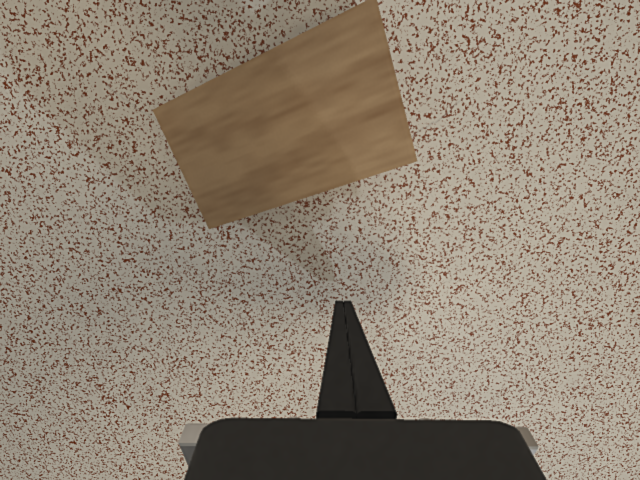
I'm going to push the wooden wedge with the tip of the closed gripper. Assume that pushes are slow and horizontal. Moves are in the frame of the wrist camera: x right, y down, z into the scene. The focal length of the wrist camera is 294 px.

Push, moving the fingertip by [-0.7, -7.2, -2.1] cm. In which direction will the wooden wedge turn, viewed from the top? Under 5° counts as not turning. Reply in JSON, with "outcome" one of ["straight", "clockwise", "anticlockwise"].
{"outcome": "anticlockwise"}
